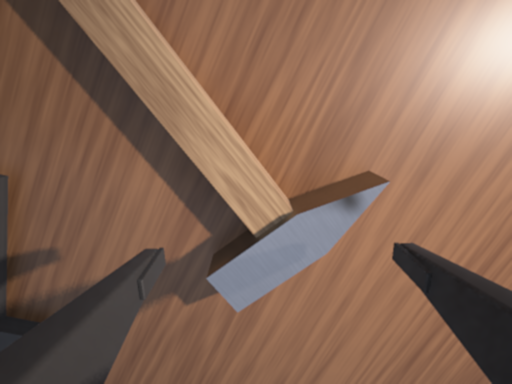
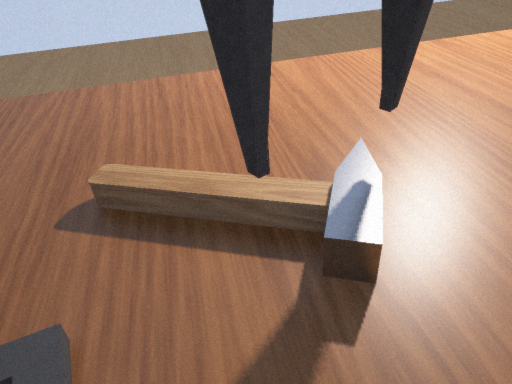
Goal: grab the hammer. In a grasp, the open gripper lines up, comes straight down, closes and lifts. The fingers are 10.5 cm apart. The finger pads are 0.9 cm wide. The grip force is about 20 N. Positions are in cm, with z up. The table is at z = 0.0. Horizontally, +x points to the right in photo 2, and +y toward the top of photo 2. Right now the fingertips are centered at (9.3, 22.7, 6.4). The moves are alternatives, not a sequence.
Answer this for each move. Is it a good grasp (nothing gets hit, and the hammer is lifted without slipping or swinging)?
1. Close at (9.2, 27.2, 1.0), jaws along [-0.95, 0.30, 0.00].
No.
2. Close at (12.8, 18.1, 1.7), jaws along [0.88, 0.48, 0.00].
No.
